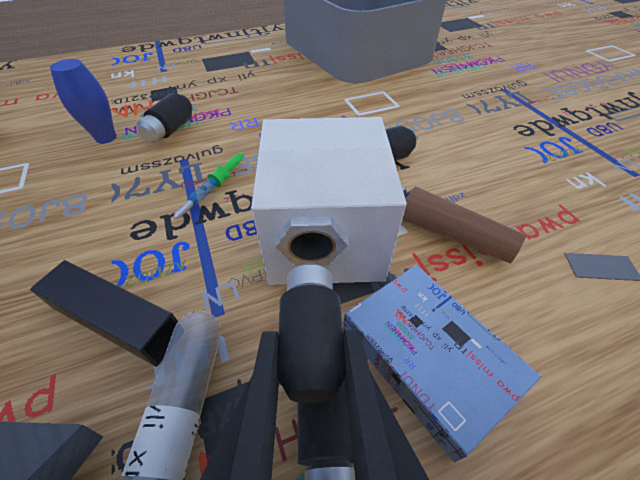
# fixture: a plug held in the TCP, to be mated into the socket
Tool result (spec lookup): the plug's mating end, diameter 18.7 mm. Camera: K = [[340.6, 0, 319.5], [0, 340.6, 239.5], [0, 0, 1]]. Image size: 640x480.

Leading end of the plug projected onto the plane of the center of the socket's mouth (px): (308, 249)
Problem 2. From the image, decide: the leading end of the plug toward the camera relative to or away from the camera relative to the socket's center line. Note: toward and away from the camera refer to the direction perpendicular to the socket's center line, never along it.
Away
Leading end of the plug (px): (309, 272)
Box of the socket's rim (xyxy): [290, 232, 333, 259]
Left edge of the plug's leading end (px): (293, 272)
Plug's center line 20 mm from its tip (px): (310, 315)
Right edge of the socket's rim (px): (333, 246)
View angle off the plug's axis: 55.1°
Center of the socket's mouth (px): (311, 246)
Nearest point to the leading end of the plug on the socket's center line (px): (312, 269)
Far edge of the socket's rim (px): (312, 259)
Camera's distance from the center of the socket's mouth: 15.1 cm
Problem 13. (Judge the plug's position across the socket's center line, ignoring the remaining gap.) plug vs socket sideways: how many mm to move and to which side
1.3 mm, right
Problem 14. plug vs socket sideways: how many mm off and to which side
1.3 mm, left
